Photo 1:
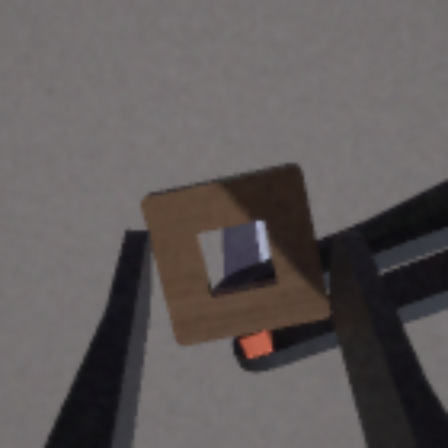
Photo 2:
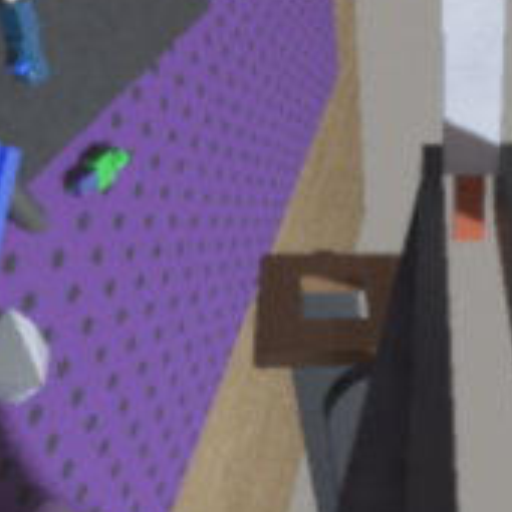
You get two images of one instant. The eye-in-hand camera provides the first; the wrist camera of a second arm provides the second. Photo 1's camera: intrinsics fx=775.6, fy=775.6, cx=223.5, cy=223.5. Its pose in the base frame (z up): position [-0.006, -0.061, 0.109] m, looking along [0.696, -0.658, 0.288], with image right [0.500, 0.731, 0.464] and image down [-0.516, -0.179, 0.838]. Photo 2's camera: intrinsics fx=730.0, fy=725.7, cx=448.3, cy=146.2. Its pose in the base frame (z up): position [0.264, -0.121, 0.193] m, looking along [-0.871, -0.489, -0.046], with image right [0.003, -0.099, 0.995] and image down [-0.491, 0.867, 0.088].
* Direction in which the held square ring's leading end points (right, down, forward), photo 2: [0.12, -0.89, -0.44]

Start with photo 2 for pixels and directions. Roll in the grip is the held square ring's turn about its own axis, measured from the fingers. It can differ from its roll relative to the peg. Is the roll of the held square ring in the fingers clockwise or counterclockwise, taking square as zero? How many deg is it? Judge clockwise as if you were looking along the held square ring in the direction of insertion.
14° counterclockwise

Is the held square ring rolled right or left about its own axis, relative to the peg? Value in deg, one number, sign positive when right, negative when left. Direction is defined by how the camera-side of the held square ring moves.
9
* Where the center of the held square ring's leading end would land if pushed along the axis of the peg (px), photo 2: (331, 252)
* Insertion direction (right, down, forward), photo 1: [-0.01, -0.38, 0.93]
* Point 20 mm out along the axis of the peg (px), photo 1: (260, 393)

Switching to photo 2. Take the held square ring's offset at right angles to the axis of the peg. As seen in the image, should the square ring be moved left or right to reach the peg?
Right

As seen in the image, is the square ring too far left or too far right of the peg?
Too far left

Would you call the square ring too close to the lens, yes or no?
Yes

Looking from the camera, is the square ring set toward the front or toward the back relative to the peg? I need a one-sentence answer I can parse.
It is set toward the front.
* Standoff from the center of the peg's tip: 12 mm

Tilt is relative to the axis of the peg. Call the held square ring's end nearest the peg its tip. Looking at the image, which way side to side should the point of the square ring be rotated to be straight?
Left

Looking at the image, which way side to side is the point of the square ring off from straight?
Right

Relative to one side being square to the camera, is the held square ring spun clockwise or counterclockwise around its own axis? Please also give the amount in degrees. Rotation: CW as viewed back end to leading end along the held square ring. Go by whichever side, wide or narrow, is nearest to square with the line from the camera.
5° clockwise
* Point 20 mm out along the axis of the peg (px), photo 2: (467, 305)
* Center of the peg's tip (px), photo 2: (468, 234)
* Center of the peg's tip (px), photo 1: (255, 345)
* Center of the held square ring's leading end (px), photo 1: (237, 253)
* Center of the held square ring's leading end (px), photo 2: (335, 296)
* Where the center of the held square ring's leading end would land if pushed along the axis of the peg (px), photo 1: (235, 231)

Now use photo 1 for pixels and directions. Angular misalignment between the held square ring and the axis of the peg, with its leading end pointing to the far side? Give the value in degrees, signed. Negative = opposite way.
7

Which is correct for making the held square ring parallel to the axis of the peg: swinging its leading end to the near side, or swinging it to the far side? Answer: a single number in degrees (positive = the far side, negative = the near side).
-7
